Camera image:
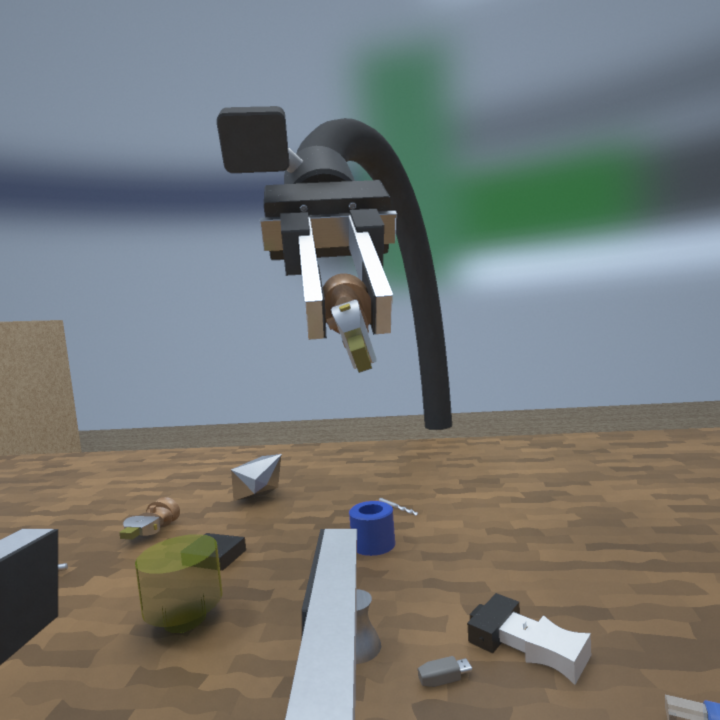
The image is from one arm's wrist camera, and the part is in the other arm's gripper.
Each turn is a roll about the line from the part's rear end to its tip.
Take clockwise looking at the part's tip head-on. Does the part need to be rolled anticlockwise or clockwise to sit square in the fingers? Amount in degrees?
Clockwise, 16°
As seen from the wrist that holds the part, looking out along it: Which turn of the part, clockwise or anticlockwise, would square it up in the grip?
Anticlockwise
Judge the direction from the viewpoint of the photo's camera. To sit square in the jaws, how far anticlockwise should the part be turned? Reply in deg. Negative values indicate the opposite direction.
-16
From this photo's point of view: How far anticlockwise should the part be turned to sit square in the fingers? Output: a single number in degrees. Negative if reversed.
-16
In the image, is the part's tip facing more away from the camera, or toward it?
Toward
